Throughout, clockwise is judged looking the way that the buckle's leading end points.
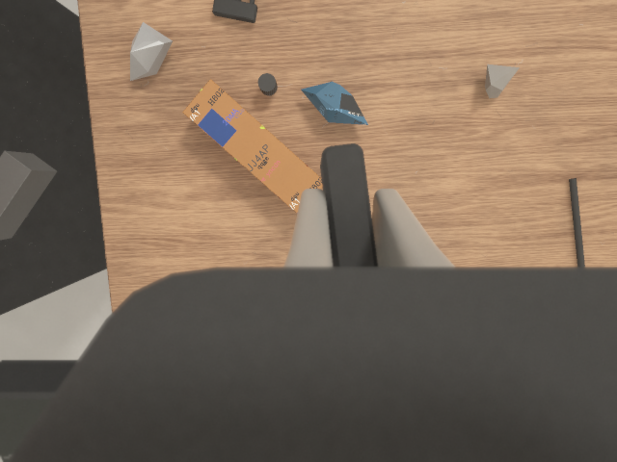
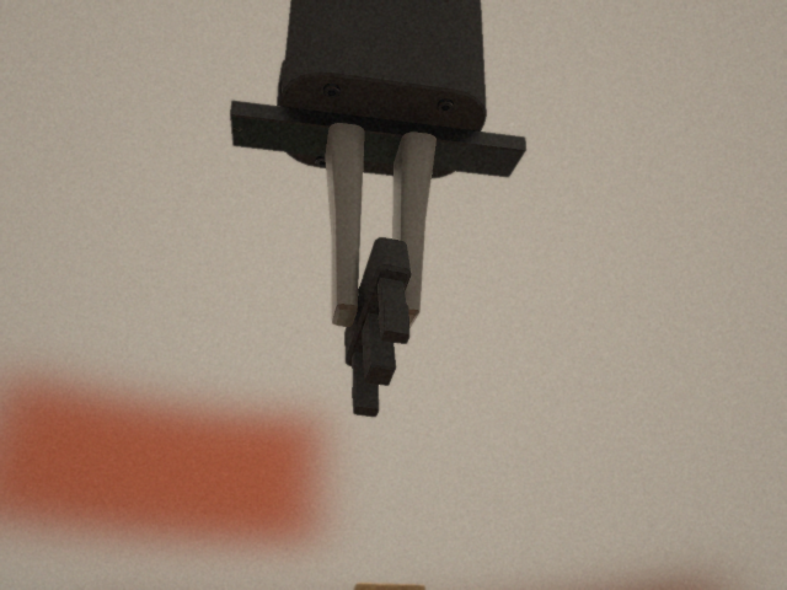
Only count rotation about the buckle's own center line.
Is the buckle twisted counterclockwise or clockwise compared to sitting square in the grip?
counterclockwise

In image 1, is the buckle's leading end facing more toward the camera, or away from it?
away
